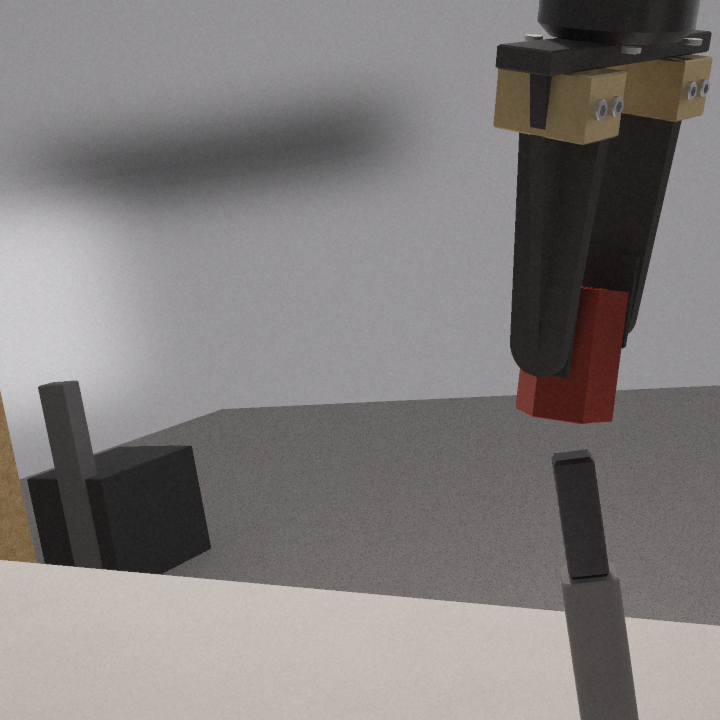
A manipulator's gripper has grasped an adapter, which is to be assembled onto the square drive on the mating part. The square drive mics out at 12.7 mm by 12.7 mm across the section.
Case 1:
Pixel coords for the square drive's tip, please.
[571, 454]
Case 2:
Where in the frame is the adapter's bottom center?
[562, 415]
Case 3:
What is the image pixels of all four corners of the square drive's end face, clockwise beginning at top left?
[553, 453], [587, 448], [590, 456], [555, 461]
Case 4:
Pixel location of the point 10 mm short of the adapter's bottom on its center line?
[566, 384]
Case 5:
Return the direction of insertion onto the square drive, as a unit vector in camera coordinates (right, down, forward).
[0.16, 0.98, 0.12]
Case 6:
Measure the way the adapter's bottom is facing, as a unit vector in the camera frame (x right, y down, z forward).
[-0.09, 0.99, 0.11]
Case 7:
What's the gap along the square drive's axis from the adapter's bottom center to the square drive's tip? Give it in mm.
13 mm
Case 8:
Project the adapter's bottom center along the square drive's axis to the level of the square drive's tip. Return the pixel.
[568, 454]
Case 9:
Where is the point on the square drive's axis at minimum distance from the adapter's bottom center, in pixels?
[566, 415]
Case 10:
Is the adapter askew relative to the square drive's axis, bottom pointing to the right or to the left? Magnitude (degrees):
left, 14 degrees
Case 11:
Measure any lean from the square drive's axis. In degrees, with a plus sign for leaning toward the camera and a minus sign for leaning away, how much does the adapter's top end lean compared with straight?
-3°
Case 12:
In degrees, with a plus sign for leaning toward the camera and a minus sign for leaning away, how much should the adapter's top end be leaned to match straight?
+3°
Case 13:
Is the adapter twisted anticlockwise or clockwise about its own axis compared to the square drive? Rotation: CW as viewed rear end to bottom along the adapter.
clockwise
